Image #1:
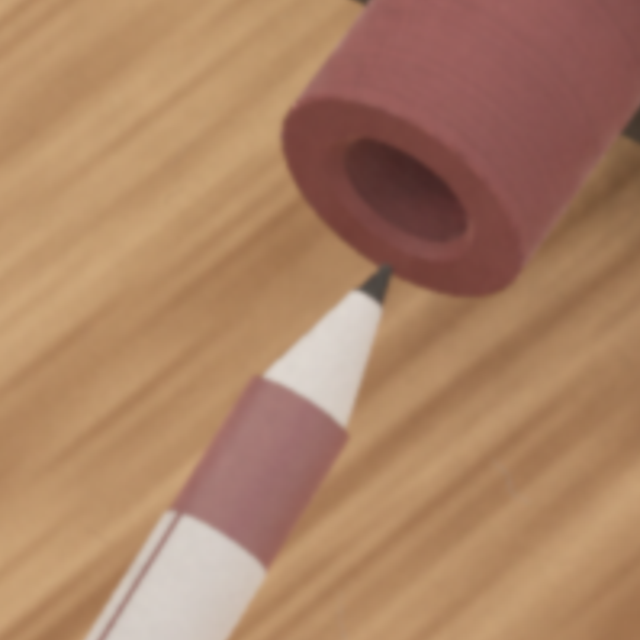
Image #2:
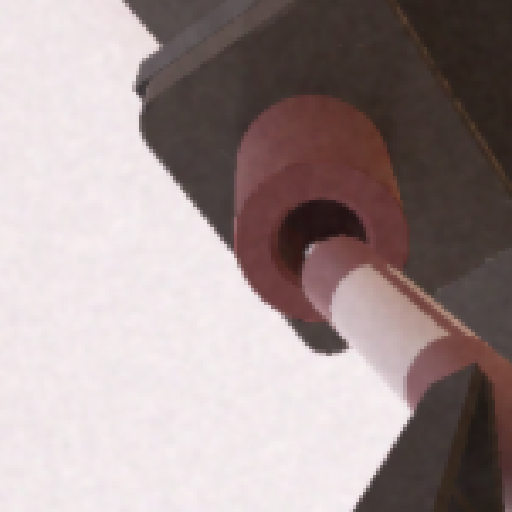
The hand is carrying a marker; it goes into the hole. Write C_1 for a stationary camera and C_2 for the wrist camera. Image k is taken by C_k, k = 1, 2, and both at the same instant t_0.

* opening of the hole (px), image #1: (398, 199)
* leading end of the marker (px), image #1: (388, 266)
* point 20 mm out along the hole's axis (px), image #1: (297, 338)
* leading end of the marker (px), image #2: (311, 247)
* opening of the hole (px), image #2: (322, 244)
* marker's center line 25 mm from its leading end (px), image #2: (354, 288)
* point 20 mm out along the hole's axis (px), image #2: (328, 293)
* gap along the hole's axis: 7.8 mm
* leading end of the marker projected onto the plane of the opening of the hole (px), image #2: (309, 229)
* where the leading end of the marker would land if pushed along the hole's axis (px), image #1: (427, 212)
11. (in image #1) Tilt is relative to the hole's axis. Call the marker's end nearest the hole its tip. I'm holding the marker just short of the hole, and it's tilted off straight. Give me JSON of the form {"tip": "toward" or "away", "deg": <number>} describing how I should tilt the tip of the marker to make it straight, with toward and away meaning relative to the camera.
{"tip": "away", "deg": 14}
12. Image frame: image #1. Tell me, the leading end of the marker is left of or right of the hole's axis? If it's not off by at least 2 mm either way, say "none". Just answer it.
right
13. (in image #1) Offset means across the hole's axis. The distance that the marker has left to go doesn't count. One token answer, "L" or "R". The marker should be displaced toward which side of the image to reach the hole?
L
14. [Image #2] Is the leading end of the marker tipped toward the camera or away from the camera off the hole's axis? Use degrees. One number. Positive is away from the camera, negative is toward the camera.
7
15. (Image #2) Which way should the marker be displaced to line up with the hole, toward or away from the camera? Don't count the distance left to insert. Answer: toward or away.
away
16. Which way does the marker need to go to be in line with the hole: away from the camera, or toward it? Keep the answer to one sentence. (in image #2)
It needs to go away from the camera.
